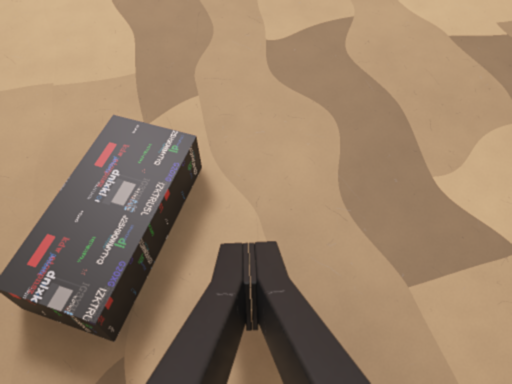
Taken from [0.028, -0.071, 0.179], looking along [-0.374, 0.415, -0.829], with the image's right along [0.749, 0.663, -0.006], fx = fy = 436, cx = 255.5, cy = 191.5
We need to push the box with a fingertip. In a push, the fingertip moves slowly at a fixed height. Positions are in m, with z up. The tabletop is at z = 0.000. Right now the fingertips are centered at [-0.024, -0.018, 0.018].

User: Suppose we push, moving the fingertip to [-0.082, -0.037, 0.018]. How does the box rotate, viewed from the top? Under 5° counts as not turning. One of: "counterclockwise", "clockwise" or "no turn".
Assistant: no turn

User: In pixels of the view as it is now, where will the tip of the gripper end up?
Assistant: [119, 212]

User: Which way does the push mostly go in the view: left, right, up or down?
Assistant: left

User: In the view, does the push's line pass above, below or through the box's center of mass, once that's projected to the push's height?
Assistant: Through it

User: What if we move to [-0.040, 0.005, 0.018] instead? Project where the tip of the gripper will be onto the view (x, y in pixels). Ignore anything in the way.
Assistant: [256, 204]

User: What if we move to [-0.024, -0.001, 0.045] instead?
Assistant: [279, 199]
